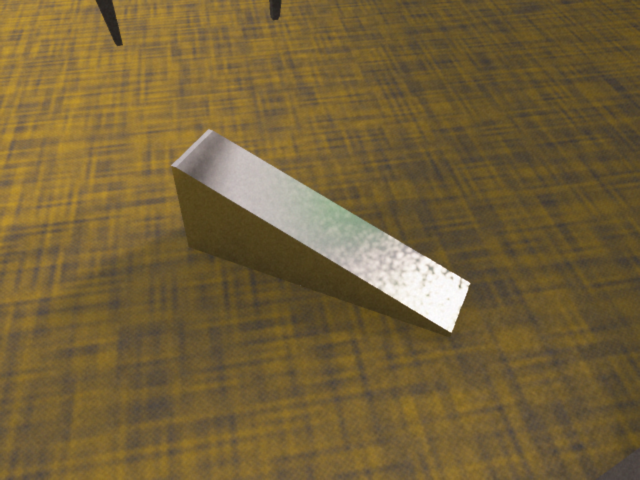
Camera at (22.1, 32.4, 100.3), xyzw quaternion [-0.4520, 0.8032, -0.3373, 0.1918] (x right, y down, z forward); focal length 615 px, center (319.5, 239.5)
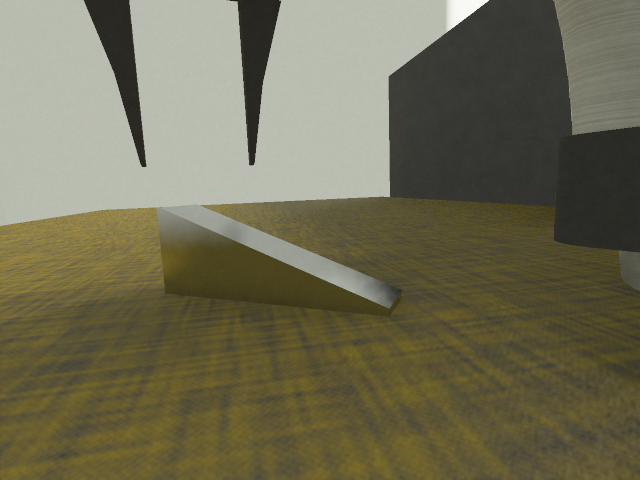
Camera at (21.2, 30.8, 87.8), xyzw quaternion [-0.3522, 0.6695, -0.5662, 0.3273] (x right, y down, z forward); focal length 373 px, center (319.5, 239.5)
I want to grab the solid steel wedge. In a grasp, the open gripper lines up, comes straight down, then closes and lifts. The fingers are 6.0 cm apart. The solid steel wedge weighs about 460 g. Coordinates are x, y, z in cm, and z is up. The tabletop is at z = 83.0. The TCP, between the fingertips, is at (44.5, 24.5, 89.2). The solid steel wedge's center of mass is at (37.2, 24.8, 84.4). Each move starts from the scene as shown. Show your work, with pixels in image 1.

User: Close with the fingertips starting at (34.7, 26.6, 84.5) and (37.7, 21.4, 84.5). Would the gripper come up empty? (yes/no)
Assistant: Open fingertips: (273, 289) and (354, 190)
Their height above the table: 1.5 cm
Way in: clear.
The fingers overlap it by 0.9 cm from their tips.
Width at the pads: 2.4 cm
Once gripped, the pads press on it about 5° from head-on.
Weight: about 460 g
Center of mass: (286, 229), 1.2 cm horizontally from the middle of where it's gripped
The pads can hold that.
Answer: no

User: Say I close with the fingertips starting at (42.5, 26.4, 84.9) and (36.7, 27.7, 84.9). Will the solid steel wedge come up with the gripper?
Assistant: Open fingertips: (189, 159) and (219, 258)
Their height above the table: 1.9 cm
Way in: clear.
The fingers overlap it by 2.2 cm from their tips.
They meet a corner or a slope.
That's too steep for friction to hold.
Answer: No

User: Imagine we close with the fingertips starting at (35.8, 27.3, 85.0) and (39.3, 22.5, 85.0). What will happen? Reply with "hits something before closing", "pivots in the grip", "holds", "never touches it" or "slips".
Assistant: Open fingertips: (239, 268) and (309, 168)
Their height above the table: 2.0 cm
Way in: clear.
The fingers overlap it by 1.0 cm from their tips.
Width at the pads: 2.4 cm
Once gripped, the pads press on it head-on.
Weight: about 460 g
Center of mass: (286, 229), 0.4 cm horizontally from the middle of where it's gripped
The pads can hold that.
Answer: holds

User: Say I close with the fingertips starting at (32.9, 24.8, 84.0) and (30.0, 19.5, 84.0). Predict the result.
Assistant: Open fingertips: (347, 310) and (523, 306)
Their height above the table: 1.0 cm
Way in: clear.
Between the pads: nothing. They close 0.2 cm short of it.
Answer: The fingers miss it, and close on air.

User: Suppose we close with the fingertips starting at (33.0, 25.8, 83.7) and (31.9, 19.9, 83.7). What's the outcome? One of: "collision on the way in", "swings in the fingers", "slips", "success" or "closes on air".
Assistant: Open fingertips: (320, 327) and (476, 280)
Their height above the table: 0.7 cm
Way in: clear.
The fingers overlap it by 0.4 cm from their tips.
They meet a corner or a slope.
That's too steep for friction to hold.
Answer: slips
